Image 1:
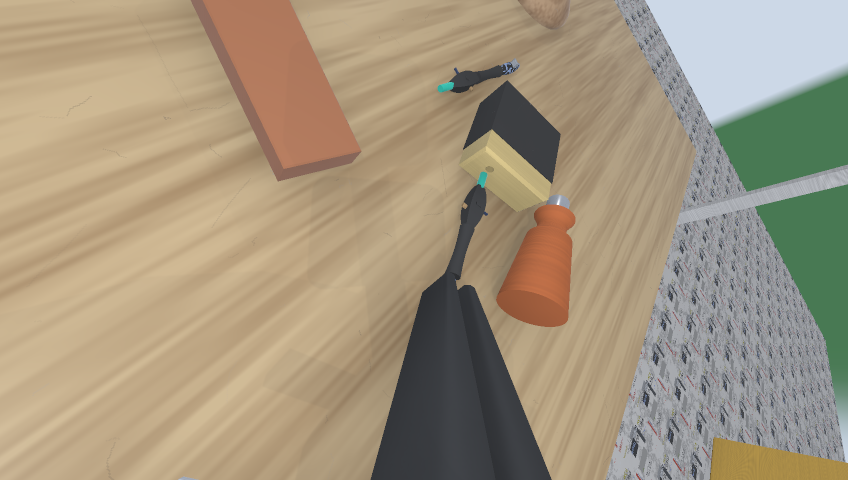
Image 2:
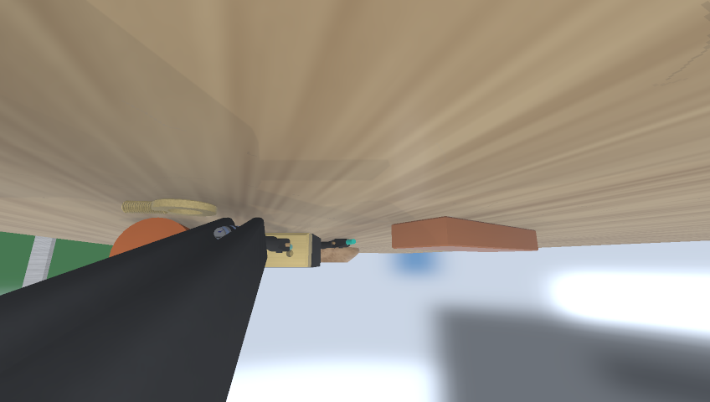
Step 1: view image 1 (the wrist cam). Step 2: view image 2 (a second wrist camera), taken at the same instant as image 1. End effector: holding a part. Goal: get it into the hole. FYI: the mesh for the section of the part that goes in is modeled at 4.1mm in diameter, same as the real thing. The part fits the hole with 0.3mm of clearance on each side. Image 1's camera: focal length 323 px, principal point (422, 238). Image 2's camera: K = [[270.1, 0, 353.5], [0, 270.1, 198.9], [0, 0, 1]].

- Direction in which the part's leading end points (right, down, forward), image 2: [0.02, 0.22, 0.97]
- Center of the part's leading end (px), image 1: (483, 174)
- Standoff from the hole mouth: 1.4 mm
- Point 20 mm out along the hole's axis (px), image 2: (281, 252)
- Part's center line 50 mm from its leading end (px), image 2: (262, 241)
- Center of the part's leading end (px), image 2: (289, 246)
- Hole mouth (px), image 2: (289, 253)
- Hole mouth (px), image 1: (489, 169)

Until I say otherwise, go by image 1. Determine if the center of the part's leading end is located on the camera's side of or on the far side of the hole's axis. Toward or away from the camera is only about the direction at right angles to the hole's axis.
Far side

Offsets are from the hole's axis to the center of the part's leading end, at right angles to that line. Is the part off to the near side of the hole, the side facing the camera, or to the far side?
far
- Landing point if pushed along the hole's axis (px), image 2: (290, 247)
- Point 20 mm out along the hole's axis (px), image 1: (481, 198)
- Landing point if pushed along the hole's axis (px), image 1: (484, 172)
